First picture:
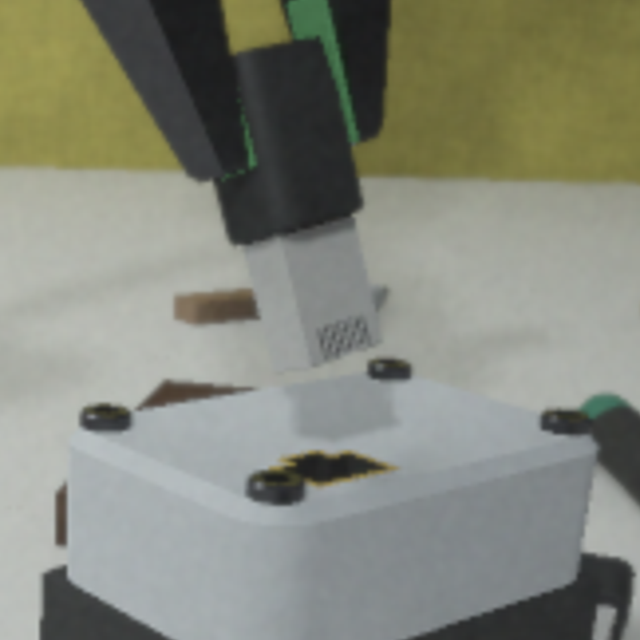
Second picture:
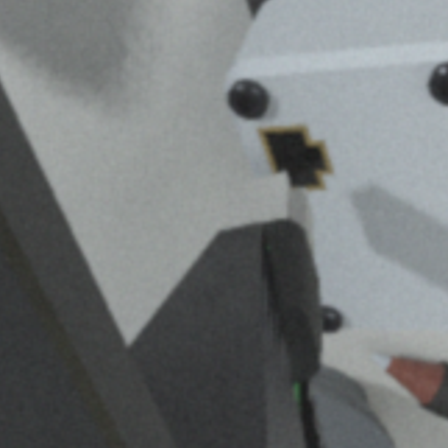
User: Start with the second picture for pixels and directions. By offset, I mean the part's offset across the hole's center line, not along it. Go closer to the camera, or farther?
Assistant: Farther.
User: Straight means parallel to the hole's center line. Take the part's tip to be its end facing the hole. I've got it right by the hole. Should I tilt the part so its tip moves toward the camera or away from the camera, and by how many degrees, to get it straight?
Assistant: Tip toward the camera, 16.6°
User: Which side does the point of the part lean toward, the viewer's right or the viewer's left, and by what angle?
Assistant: The viewer's left, 11.3°
